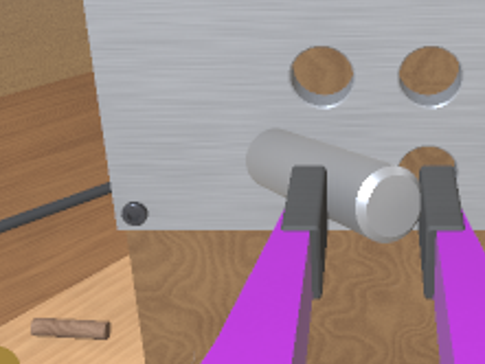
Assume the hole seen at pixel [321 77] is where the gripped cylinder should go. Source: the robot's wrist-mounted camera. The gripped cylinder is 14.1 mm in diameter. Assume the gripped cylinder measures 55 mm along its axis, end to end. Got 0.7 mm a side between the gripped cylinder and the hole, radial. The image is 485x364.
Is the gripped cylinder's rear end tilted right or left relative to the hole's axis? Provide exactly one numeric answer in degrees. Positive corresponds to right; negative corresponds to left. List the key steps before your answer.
Leading end at (272, 157)
50 mm back along its center line: (380, 200)
If it were straight, that would be at (241, 279)
The difference has a component of 119.9 px right
At about 5.54 px/mm, that's 119.9 / 5.54 = 21.6 mm
Its rear end leans asin(21.6 / 50) = 26° that way, so its leading end points left
So: 26
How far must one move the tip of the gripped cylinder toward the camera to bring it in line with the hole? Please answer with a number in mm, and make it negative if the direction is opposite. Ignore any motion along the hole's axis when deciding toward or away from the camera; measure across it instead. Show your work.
Leading end at (272, 157), hole at (321, 77)
Gap along the axis ≈ 17.8 mm
Pushed straight in, it lands at (279, 126)
Its miss has a component of 56.6 px away from the camera
Scale that way ≈ 3.71 px/mm
Offset = 56.6 / 3.71 = 15.3 mm
So: 15.3
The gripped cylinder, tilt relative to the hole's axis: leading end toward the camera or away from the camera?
away
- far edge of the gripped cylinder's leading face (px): (271, 181)
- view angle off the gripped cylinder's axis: 25°
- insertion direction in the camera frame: [0.00, -0.42, 0.91]
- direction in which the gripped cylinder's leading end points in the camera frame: [-0.50, -0.14, 0.86]
